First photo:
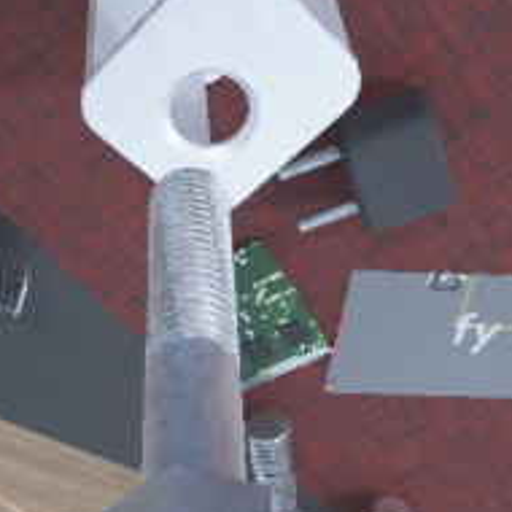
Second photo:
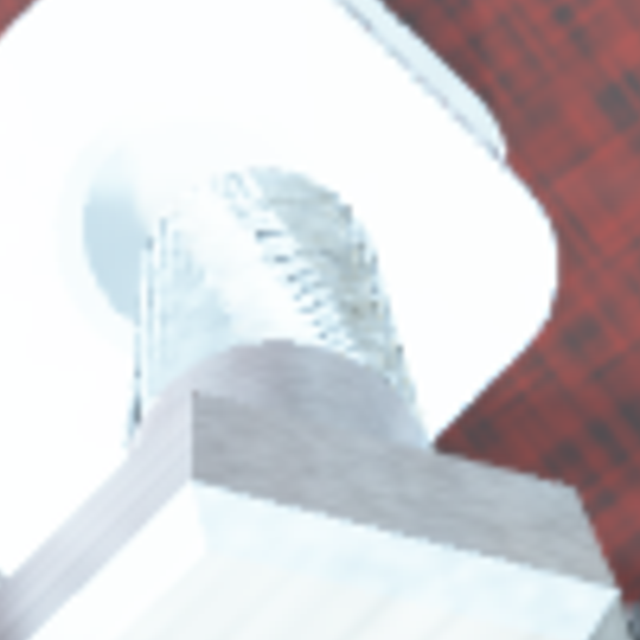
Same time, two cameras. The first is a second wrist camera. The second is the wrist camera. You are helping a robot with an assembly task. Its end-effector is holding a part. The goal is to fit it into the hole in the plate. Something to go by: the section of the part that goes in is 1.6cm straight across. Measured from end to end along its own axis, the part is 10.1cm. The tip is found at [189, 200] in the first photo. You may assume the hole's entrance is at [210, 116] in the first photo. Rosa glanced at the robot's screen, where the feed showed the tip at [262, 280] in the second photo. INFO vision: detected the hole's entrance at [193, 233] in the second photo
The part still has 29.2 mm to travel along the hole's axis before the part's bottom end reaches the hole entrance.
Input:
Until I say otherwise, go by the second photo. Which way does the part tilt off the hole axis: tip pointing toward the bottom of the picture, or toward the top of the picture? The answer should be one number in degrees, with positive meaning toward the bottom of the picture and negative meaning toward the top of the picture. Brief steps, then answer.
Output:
Tip at [262, 280]
50 mm back along its center line: [277, 487]
If it were straight, that would be at [246, 452]
The difference has a component of 35.5 px toward the bottom of the picture
At about 19.96 px/mm, that's 35.5 / 19.96 = 1.8 mm
Its tail end leans asin(1.8 / 50) = 2° that way, so its tip points toward the top of the picture
Answer: -2

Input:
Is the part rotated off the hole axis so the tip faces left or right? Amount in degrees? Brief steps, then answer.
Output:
Tip at [262, 280]
50 mm back along its center line: [277, 487]
If it were straight, that would be at [246, 452]
The difference has a component of 31.0 px right
At about 20.33 px/mm, that's 31.0 / 20.33 = 1.5 mm
Its tail end leans asin(1.5 / 50) = 2° that way, so its tip points left
Answer: Left, 2°

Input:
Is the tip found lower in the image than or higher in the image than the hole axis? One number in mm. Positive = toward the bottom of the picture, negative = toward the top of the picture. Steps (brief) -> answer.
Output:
Tip at [262, 280], hole at [193, 233]
Gap along the axis ≈ 29.2 mm
Pushed straight in, it lands at [268, 215]
Its miss has a component of 19.1 px toward the top of the picture
Scale that way ≈ 13.12 px/mm
Offset = 19.1 / 13.12 = 1.5 mm
Answer: -1.5
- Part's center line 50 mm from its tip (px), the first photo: [192, 366]
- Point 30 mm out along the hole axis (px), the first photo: [218, 195]
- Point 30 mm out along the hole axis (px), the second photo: [176, 303]
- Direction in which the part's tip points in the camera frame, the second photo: [0.01, -0.13, 0.99]
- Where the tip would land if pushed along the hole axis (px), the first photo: [184, 122]

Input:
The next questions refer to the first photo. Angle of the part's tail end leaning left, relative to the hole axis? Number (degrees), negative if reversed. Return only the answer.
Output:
2

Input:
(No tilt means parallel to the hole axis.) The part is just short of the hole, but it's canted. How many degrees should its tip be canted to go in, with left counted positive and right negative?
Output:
+2°
